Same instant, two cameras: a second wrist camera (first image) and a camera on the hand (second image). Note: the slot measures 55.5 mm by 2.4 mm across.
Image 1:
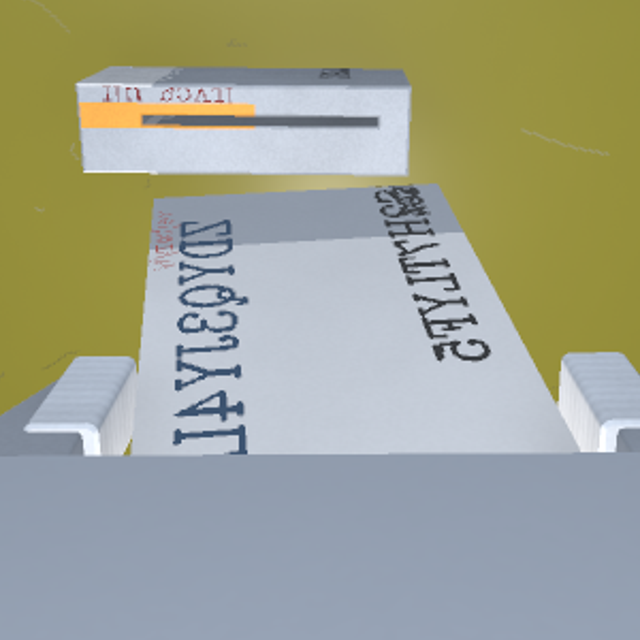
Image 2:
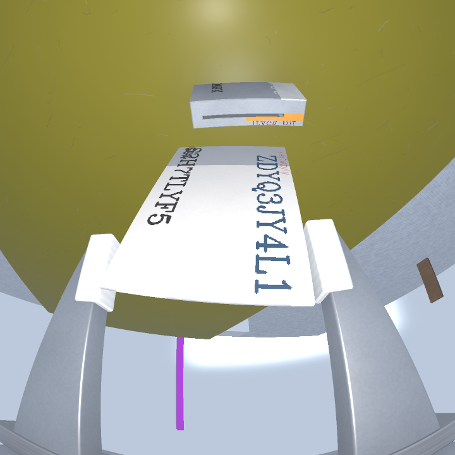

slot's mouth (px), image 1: x=259, y=121
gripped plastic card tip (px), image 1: x=297, y=192
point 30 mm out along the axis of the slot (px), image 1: x=247, y=145
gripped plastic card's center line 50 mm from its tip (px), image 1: x=328, y=331
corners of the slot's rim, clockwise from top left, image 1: x=141, y=115, x=378, y=117, x=378, y=127, x=142, y=125
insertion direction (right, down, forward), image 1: [0.01, -0.36, 0.93]
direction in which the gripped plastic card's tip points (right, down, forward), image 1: [-0.12, -0.52, 0.85]
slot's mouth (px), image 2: x=243, y=115
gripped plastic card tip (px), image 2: x=230, y=146
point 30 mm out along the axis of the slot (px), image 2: x=248, y=138
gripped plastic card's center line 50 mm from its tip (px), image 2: x=217, y=205
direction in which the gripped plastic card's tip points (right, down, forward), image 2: [0.10, -0.67, 0.74]
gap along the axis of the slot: 47.2 mm
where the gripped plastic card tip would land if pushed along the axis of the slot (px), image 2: x=227, y=108
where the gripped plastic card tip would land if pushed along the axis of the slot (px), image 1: x=307, y=146
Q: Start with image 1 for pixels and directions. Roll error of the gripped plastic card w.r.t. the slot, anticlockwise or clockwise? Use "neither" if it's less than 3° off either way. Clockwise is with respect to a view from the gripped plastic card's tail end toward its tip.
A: neither
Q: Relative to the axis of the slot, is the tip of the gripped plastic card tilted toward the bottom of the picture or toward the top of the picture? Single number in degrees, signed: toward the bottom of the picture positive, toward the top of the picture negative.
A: -10
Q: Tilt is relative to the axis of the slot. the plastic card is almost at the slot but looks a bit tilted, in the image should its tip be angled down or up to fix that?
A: its tip should be angled down.
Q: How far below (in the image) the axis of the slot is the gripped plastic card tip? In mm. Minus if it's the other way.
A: 5.8
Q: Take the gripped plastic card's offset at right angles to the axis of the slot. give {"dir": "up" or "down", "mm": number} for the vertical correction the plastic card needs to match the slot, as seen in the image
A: {"dir": "up", "mm": 5.8}
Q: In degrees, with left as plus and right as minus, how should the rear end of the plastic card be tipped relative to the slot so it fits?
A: +8°
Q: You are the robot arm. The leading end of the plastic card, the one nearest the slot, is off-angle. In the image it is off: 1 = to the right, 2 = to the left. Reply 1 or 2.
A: 2
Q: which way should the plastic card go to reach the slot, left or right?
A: left
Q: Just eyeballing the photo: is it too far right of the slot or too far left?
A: It's too far right.
